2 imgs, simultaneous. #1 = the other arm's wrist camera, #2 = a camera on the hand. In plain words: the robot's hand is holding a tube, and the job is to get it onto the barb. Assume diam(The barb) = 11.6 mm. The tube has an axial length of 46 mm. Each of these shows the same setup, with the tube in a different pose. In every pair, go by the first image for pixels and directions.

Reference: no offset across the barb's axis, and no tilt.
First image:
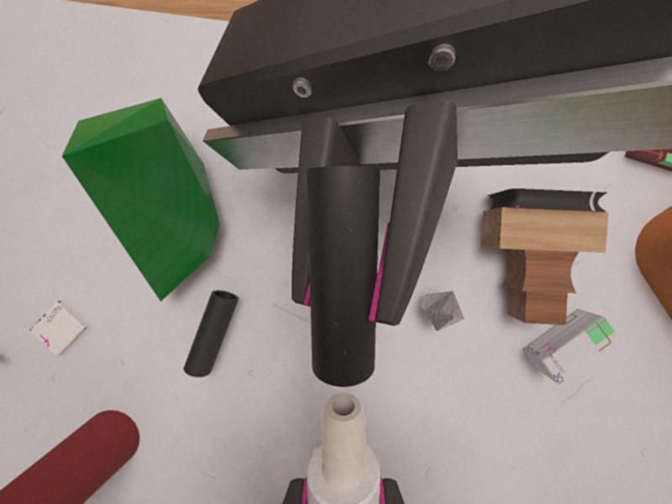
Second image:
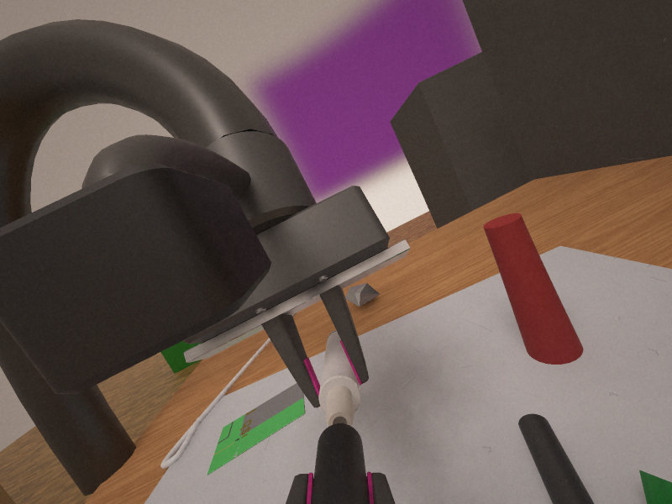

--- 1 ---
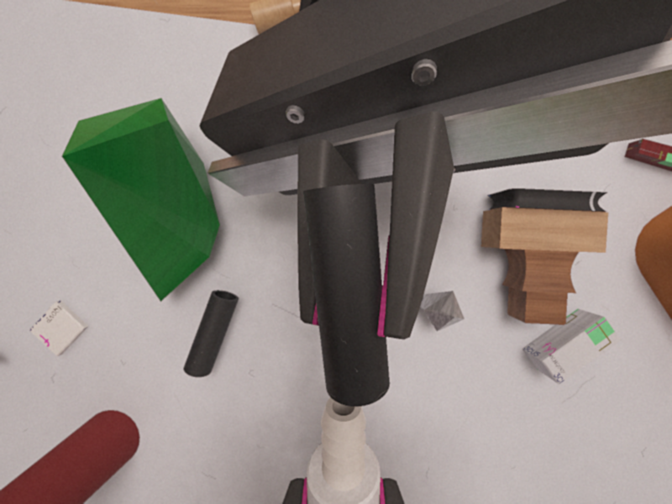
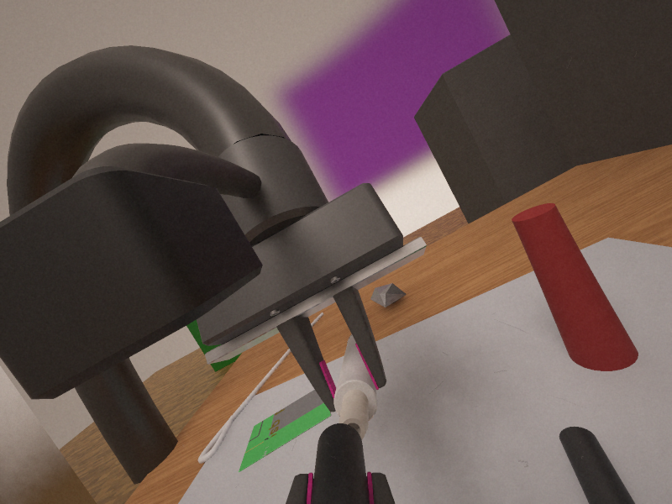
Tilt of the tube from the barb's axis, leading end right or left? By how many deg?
6° right

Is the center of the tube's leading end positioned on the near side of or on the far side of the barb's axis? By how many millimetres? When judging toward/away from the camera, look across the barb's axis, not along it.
2 mm to the near side

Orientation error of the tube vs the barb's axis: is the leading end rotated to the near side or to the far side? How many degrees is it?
3° to the near side

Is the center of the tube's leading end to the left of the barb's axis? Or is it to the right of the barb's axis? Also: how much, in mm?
4 mm right
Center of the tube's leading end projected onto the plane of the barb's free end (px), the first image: (357, 412)
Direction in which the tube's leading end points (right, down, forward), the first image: [0.10, 0.99, 0.14]

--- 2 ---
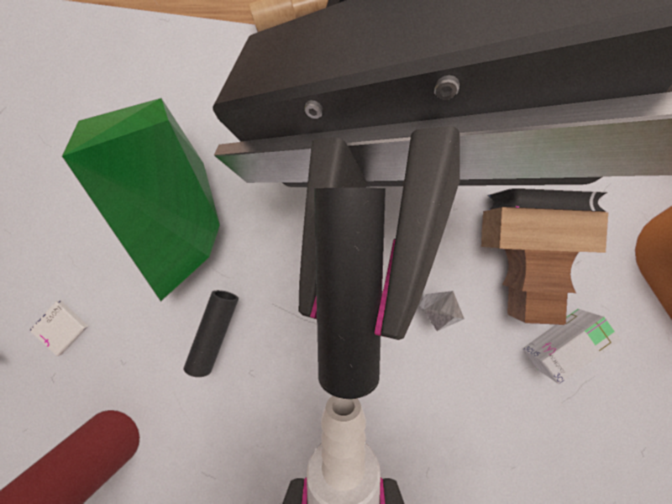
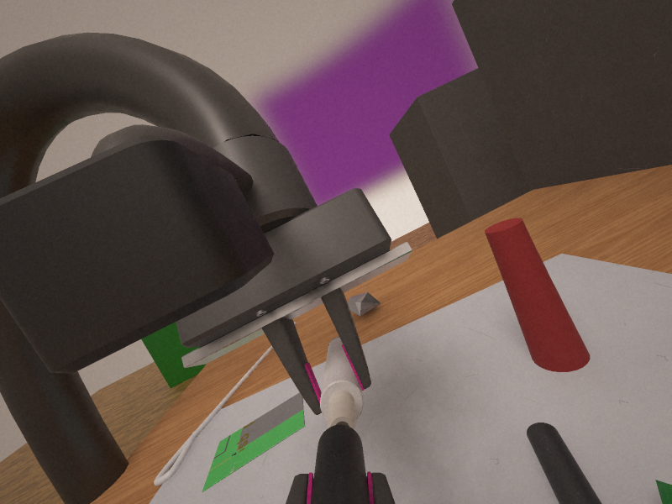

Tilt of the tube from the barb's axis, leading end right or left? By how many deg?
0°

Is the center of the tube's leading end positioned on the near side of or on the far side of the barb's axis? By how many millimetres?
1 mm to the far side

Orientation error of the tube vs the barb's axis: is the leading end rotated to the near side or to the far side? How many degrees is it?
0°

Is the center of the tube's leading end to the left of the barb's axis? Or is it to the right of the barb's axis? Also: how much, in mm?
1 mm right
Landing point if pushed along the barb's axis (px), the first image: (348, 403)
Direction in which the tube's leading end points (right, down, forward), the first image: [0.00, 0.98, 0.19]

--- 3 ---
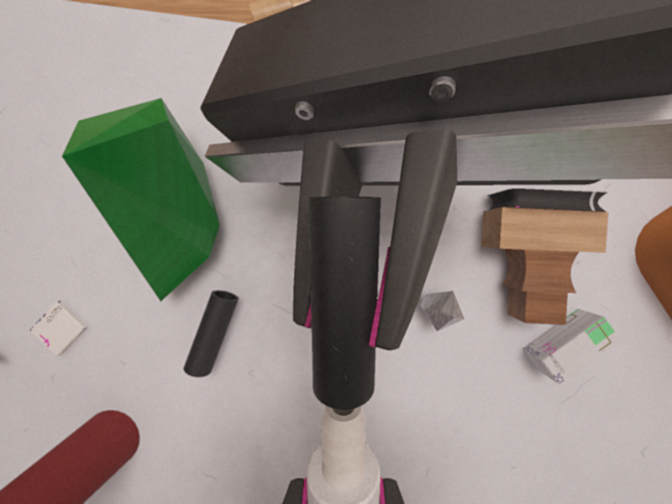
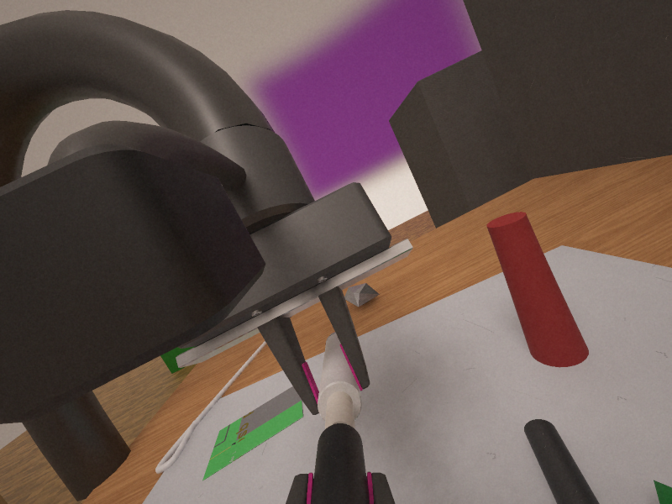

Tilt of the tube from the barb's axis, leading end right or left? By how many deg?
0°

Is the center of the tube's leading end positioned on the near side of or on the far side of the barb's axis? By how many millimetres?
0 mm

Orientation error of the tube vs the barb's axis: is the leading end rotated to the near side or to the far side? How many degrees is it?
0°

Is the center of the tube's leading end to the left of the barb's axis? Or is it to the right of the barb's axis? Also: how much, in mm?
0 mm
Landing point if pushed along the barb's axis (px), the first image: (343, 406)
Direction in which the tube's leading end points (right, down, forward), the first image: [0.00, 0.98, 0.20]

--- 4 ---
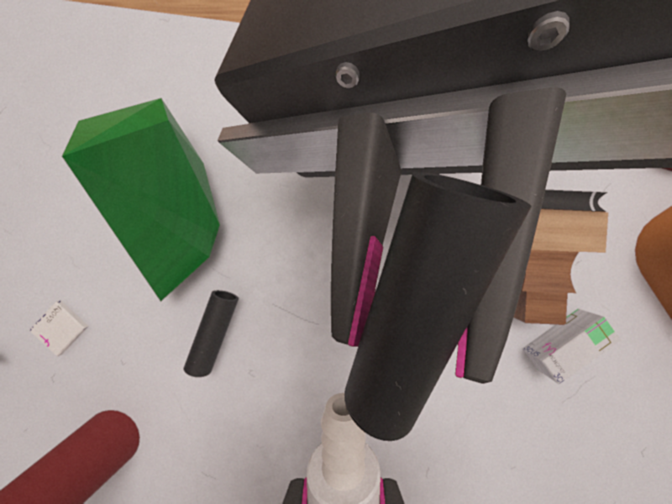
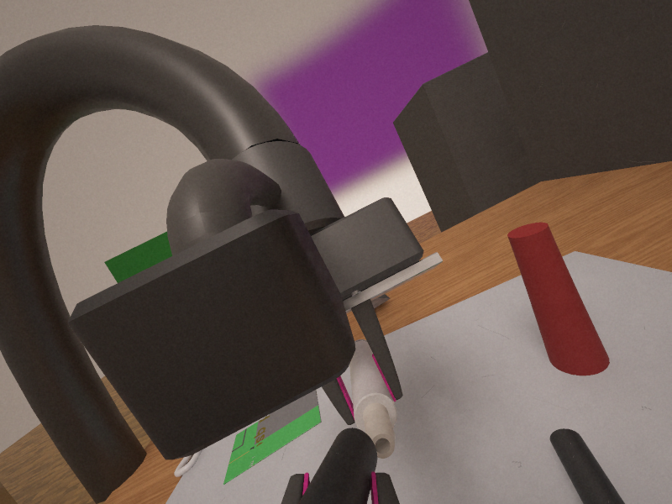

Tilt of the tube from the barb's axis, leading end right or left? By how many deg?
13° left

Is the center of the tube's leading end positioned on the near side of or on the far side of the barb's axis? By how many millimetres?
9 mm to the near side

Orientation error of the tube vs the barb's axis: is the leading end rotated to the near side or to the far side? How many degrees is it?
13° to the far side

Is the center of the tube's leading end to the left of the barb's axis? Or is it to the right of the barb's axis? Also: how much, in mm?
8 mm right
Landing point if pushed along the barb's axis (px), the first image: (378, 441)
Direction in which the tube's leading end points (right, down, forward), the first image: [-0.20, 0.88, 0.42]
